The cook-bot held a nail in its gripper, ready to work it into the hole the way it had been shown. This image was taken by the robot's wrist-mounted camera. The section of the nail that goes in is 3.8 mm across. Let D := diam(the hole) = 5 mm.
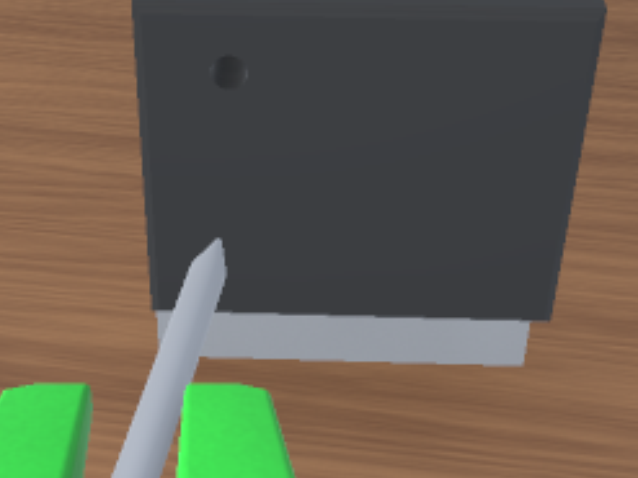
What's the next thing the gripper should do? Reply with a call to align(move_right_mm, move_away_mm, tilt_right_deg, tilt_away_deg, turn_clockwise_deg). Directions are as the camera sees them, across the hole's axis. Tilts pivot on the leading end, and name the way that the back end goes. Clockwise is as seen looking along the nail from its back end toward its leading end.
align(-1.3, 0.4, 7, 0, 0)
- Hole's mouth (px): [229, 72]
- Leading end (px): [219, 240]
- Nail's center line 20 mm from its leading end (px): [176, 362]
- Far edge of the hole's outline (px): [227, 89]
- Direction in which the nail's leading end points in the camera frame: [0.17, -0.56, 0.81]
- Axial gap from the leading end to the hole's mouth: 0.039 m
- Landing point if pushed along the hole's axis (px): [239, 71]
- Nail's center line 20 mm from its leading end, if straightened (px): [203, 365]
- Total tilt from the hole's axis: 7.4°
